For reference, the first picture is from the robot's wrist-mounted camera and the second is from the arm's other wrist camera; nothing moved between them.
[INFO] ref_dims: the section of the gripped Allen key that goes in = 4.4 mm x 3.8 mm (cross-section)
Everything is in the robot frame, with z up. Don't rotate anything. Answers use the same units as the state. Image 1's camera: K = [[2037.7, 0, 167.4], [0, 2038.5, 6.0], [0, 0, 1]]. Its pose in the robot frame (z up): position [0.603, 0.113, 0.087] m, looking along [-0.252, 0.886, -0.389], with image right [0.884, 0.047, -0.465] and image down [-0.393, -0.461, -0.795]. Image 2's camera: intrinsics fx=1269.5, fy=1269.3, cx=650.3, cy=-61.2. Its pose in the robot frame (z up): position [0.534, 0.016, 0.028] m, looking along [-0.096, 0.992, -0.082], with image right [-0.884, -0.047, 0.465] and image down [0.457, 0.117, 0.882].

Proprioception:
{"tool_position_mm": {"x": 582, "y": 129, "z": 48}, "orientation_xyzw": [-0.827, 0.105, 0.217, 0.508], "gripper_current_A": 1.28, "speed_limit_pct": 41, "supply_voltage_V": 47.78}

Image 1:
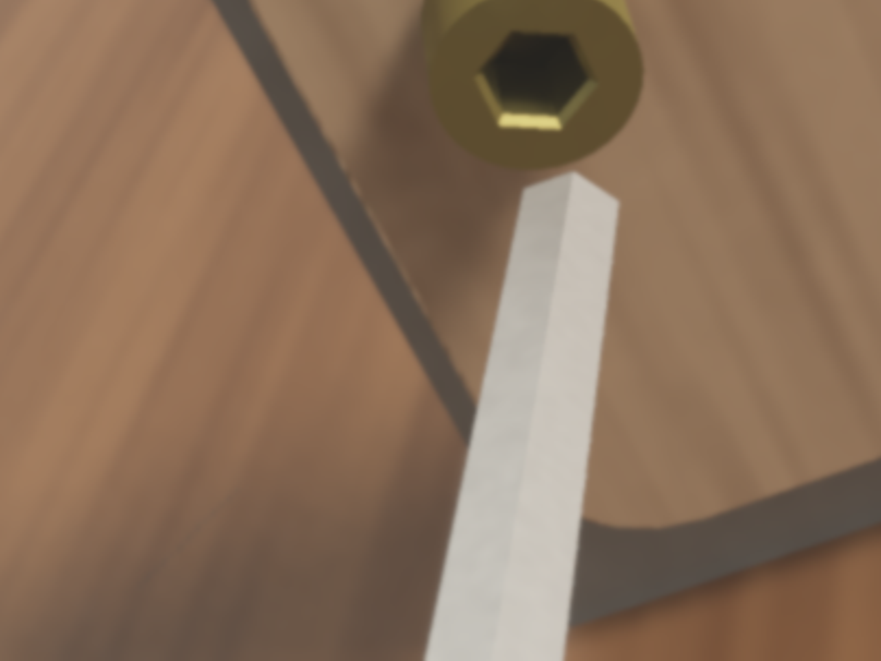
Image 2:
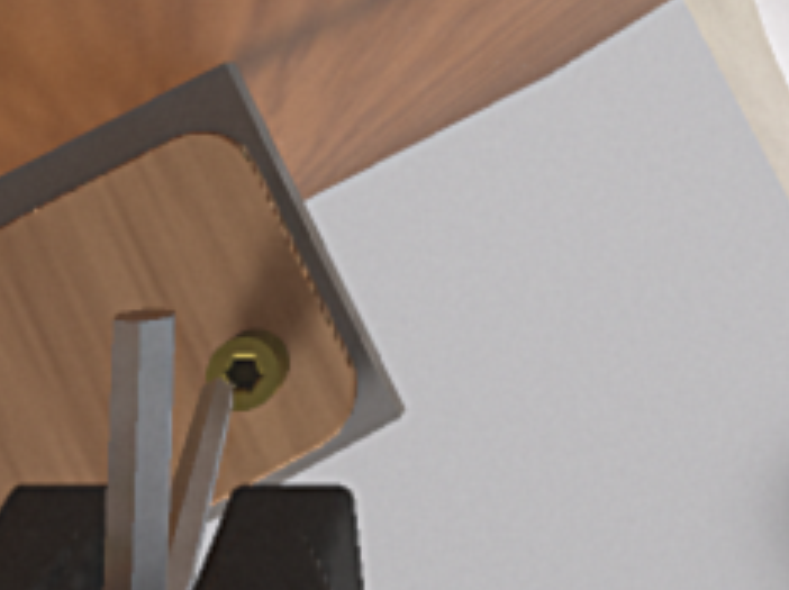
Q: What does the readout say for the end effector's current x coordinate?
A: 582 mm
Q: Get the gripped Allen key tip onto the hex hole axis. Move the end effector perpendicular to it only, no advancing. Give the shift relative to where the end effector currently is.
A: {"x": 0, "y": 0, "z": 0}
